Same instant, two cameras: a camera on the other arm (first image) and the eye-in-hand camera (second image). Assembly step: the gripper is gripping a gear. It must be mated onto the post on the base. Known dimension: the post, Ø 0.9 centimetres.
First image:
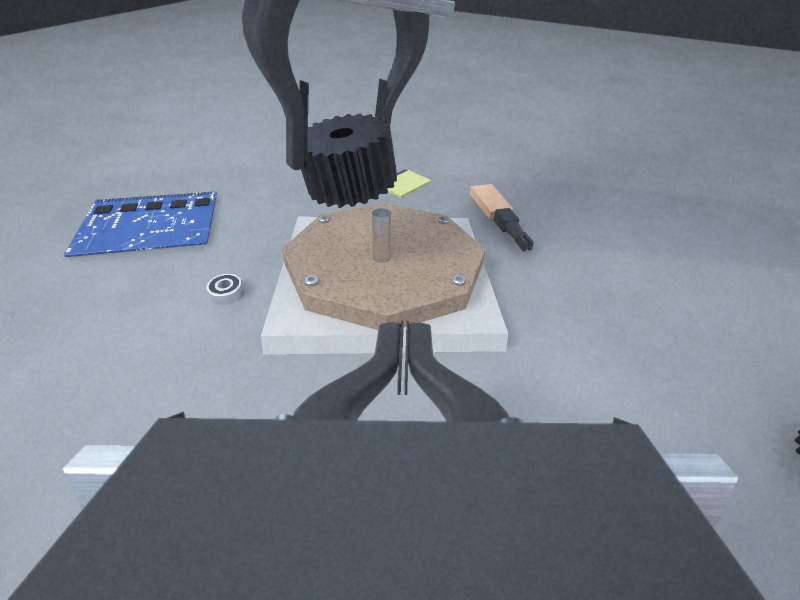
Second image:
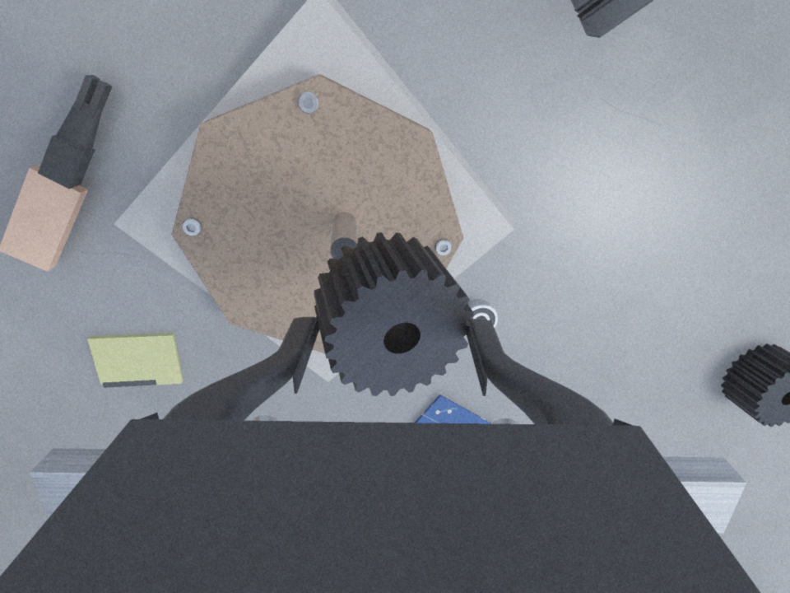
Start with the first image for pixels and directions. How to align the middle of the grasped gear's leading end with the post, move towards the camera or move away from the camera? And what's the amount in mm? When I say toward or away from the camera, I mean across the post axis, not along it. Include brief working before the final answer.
The first image: leading end at [352, 182], post at [381, 212]
The second image: leading end at [381, 294], post at [344, 250]
Let g be the gap along the axis, d the offset away from the first image's camera, and s the offset to the right in the first image
s ≈ -12.5 mm
In the first image it looks 12.5 mm out along the axis: 0.89 g + 0.46 d + 0.02 s = 12.5
In the second image it looks 10.5 mm across the axis (right is positive): -0.69 d - 0.73 s = 10.5
Solving: g = 15.4 mm, d = -2.0 mm
So: 2.0 mm away

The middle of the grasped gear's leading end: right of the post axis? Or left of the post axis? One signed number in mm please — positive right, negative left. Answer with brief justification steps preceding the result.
Leading end at [352, 182], post at [381, 212]
Gap along the axis ≈ 15.3 mm
Pushed straight on, it lands at [354, 214]
Its miss has a component of 27.2 px left
Scale that way ≈ 2.18 px/mm
Offset = 27.2 / 2.18 = 12.5 mm
So: -12.5

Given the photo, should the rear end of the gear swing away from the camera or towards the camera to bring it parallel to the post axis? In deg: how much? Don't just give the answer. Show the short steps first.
Leading end at [352, 182]
20 mm back along its center line: [342, 137]
If it were straight, that would be at [350, 135]
The difference has a component of 1.3 px towards the camera
At about 0.81 px/mm, that's 1.3 / 0.81 = 1.6 mm
Its rear end leans asin(1.6 / 20) = 5° that way, so its leading end points away from the camera
So: 5° away

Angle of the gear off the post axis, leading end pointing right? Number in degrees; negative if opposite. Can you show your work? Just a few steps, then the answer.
Leading end at [352, 182]
20 mm back along its center line: [342, 137]
If it were straight, that would be at [350, 135]
The difference has a component of 8.2 px left
At about 2.51 px/mm, that's 8.2 / 2.51 = 3.3 mm
Its rear end leans asin(3.3 / 20) = 9° that way, so its leading end points right
So: +9
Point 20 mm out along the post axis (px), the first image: [381, 170]
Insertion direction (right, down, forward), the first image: [-0.04, 0.77, 0.63]
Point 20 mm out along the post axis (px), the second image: [344, 279]
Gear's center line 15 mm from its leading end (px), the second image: [394, 323]
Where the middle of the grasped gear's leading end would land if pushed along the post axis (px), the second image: [377, 271]

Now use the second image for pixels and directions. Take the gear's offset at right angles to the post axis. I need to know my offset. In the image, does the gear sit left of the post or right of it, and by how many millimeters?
Right of it, 9.8 mm

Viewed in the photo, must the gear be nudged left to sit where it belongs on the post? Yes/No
Yes

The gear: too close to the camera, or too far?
Too far

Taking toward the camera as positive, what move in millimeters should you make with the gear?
8.0 mm
